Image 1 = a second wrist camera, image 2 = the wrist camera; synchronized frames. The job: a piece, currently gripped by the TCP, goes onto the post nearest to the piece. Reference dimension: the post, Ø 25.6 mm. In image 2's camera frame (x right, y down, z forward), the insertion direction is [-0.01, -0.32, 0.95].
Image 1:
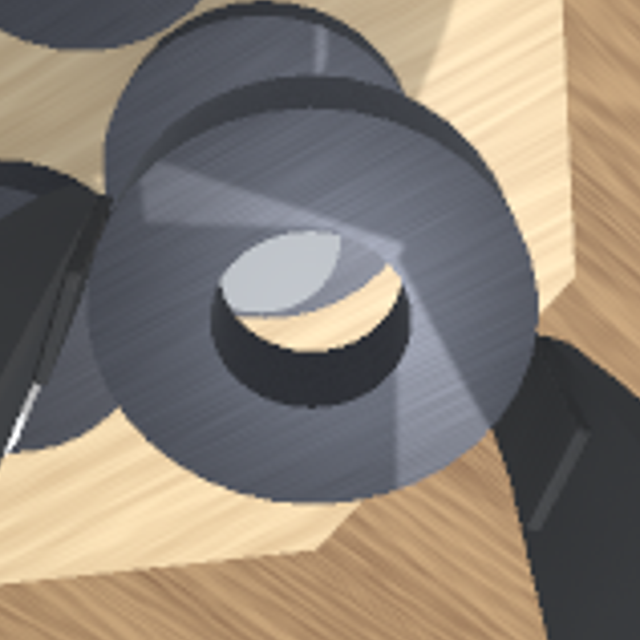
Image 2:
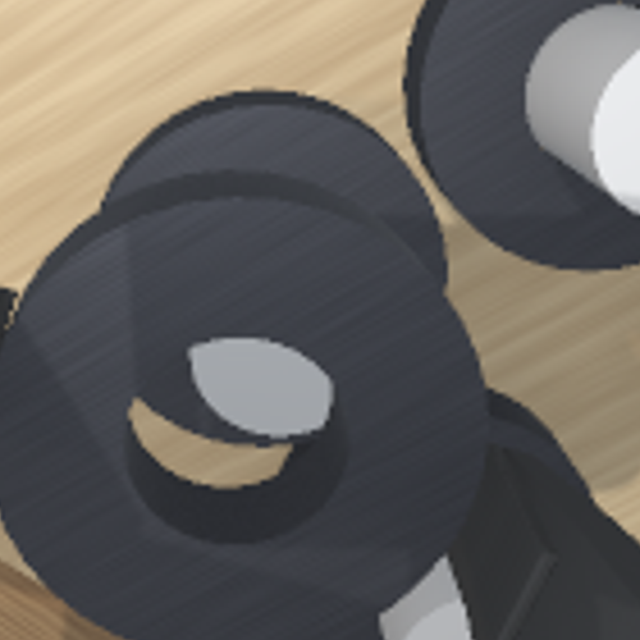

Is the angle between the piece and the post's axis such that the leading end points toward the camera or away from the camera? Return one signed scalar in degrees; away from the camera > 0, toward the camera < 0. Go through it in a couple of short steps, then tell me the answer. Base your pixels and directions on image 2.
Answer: Leading end at (229, 394)
10 mm back along its center line: (234, 427)
If it were straight, that would be at (232, 428)
The difference has a component of 1.6 px toward the camera
At about 7.48 px/mm, that's 1.6 / 7.48 = 0.2 mm
Its tail end leans asin(0.2 / 10) = 1° that way, so its leading end points away from the camera
So: 1
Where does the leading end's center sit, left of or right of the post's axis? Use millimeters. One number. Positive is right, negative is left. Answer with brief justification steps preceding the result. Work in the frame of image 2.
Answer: Leading end at (229, 394), post at (282, 353)
Gap along the axis ≈ 12.3 mm
Pushed straight on, it lands at (225, 357)
Its miss has a component of 56.2 px left
Scale that way ≈ 7.18 px/mm
Offset = 56.2 / 7.18 = 7.8 mm
So: -7.8
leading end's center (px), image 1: (310, 271)
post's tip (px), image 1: (258, 240)
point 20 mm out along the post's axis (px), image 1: (254, 299)
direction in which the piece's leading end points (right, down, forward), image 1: [0.04, -0.38, 0.92]
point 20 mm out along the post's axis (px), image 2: (296, 416)
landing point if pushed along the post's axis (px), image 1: (308, 237)
